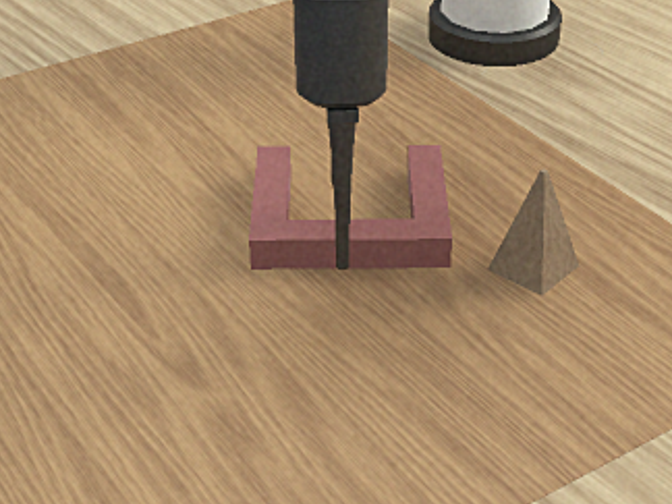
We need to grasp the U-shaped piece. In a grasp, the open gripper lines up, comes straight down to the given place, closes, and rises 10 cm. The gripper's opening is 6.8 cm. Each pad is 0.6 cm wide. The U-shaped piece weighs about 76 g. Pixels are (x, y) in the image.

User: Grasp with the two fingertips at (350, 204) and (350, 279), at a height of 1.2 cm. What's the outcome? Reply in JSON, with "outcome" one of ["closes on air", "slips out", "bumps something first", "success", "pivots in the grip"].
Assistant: {"outcome": "success"}
